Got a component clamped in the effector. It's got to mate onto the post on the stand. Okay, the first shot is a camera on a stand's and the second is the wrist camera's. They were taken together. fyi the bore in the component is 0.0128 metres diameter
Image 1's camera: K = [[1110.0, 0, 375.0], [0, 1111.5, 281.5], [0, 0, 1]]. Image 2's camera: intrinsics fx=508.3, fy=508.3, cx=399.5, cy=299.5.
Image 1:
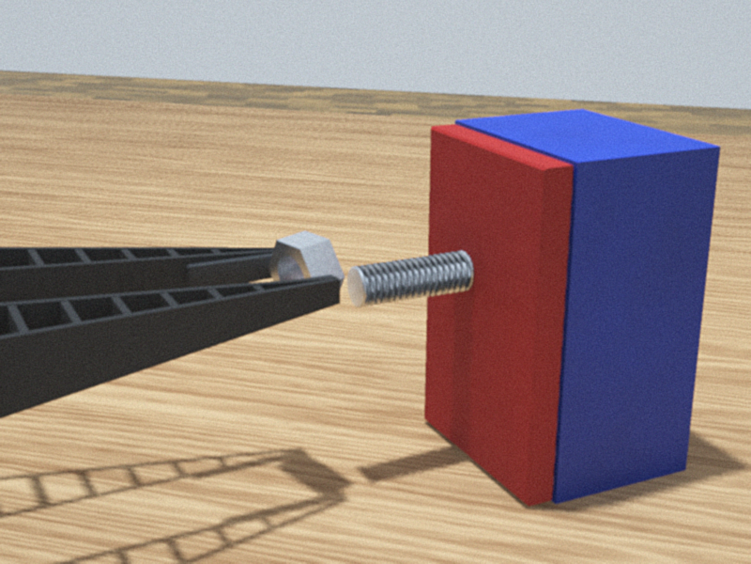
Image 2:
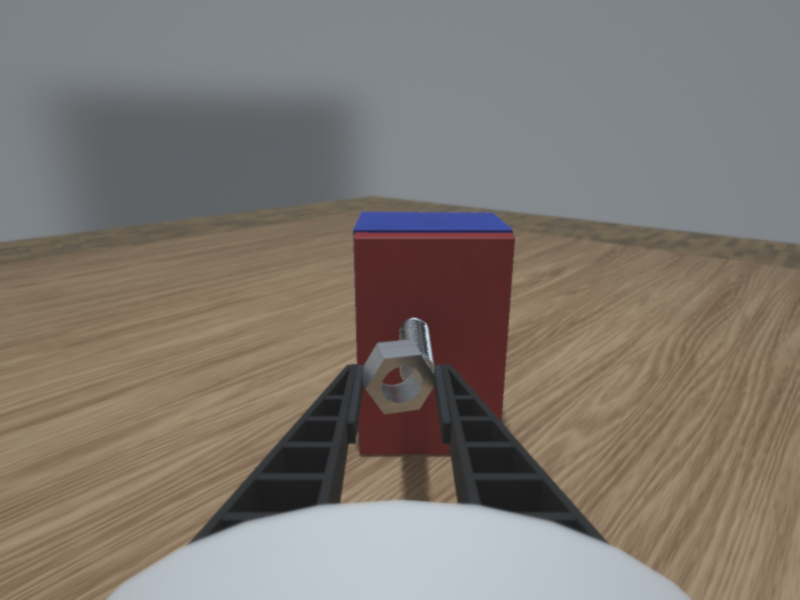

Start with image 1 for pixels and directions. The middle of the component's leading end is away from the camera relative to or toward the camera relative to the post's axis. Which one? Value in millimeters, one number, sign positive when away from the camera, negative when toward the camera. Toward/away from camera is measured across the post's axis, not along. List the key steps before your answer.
Image 1: leading end at (321, 267), post at (355, 287)
Image 2: leading end at (394, 367), post at (417, 370)
Let g be the gap along the axis, d the offset away from image 1's camera, and s the offset downward in image 1
s ≈ -6.8 mm
In image 1 it looks 8.5 mm out along the axis: 0.92 g + 0.4 d = 8.5
In image 2 it looks -7.0 mm across the axis (right is positive): -0.96 d + 0.27 s = -7.0
Solving: g = 6.9 mm, d = 5.4 mm
Answer: 5.4
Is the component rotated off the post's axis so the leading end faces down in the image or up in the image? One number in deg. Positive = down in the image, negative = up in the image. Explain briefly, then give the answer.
Leading end at (321, 267)
10 mm back along its center line: (291, 277)
If it were straight, that would be at (287, 272)
The difference has a component of 6.0 px down in the image
At about 3.67 px/mm, that's 6.0 / 3.67 = 1.6 mm
Its back end leans asin(1.6 / 10) = 9° that way, so its leading end points up in the image
Answer: -9
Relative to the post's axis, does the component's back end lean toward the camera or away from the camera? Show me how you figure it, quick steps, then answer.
Leading end at (321, 267)
10 mm back along its center line: (291, 277)
If it were straight, that would be at (287, 272)
The difference has a component of 2.5 px toward the camera
At about 1.27 px/mm, that's 2.5 / 1.27 = 2.0 mm
Its back end leans asin(2.0 / 10) = 12° that way, so its leading end points away from the camera
Answer: Toward
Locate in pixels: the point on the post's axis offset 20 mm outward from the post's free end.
(287, 297)
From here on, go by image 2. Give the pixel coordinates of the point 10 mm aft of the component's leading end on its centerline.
(402, 384)
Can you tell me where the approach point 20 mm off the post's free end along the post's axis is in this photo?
(419, 400)
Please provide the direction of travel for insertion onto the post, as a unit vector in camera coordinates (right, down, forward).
[0.00, -0.31, 0.95]
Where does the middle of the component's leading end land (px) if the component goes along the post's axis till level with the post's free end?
(394, 358)
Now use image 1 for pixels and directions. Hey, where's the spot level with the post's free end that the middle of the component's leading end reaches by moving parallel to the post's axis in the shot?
(344, 264)
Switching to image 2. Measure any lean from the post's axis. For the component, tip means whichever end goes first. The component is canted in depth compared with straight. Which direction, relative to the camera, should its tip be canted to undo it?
Away from the camera
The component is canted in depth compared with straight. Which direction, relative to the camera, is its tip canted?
Toward the camera
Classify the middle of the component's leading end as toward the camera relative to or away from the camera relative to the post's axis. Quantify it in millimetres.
Toward, 4.7 mm
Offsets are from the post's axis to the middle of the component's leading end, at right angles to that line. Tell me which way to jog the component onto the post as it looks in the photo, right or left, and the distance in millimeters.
Right, 7.3 millimeters
